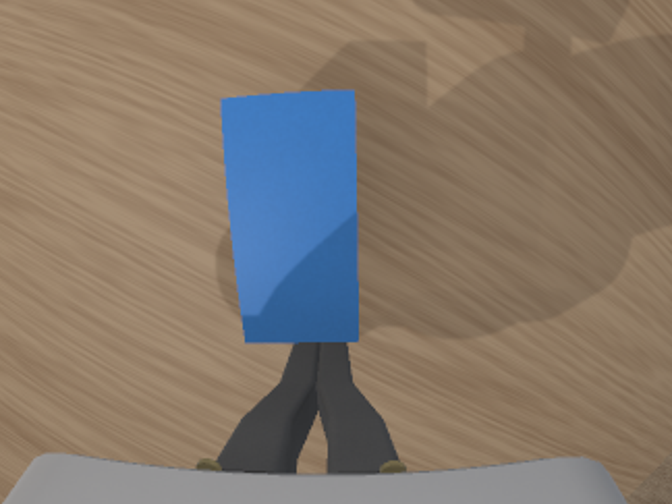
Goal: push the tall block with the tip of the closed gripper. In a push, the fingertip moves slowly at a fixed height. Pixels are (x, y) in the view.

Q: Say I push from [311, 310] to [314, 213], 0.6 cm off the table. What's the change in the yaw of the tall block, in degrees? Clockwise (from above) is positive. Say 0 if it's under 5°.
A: 0
